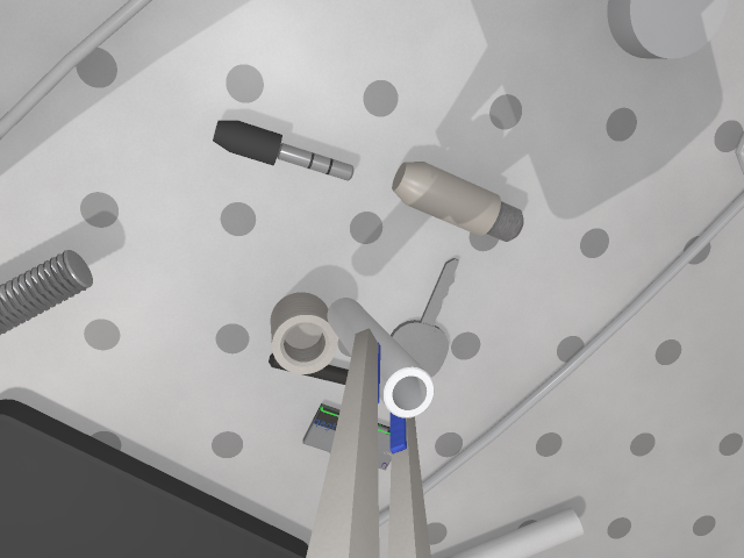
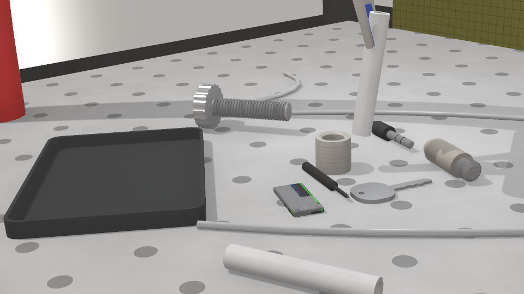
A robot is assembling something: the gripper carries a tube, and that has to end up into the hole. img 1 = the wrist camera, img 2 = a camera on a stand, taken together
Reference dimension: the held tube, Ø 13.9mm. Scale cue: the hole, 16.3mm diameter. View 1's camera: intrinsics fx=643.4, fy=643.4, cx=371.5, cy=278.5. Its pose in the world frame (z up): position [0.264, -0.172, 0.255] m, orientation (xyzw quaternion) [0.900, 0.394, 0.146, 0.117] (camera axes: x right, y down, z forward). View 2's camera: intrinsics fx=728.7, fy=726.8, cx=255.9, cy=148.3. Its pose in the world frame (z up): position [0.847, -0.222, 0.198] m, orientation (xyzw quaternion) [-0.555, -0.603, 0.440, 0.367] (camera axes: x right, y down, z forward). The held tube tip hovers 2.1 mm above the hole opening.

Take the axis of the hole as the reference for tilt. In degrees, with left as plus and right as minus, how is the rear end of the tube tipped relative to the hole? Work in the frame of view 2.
-8°
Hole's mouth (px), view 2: [333, 136]
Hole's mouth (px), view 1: [305, 344]
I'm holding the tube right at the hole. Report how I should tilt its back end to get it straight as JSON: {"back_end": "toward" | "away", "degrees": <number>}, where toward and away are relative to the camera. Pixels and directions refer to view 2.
{"back_end": "toward", "degrees": 4}
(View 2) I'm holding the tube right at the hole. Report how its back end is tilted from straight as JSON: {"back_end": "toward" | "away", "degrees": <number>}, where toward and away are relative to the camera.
{"back_end": "away", "degrees": 4}
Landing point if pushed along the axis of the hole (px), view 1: [344, 313]
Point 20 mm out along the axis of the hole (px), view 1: [309, 368]
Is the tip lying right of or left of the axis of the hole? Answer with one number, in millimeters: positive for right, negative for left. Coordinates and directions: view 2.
19.9
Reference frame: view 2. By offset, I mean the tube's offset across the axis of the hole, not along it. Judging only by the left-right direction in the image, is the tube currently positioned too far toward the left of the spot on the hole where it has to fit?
No
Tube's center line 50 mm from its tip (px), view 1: [376, 353]
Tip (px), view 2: [361, 133]
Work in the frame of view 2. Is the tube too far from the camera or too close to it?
Too close to the camera, by 1.0 mm.
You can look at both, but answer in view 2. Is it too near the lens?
Yes
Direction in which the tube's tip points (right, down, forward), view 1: [-0.24, -0.18, 0.95]
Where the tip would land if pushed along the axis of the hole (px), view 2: [361, 136]
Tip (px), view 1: [344, 315]
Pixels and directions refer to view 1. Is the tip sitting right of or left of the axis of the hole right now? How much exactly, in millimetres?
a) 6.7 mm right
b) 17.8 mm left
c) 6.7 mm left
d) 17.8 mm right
d
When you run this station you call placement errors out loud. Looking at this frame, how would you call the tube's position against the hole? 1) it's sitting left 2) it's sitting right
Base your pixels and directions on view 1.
2
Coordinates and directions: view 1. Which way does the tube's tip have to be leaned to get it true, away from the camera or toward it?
Toward
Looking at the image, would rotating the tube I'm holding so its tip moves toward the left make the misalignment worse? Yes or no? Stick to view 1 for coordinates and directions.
Yes
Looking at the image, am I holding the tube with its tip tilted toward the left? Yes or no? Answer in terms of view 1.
Yes
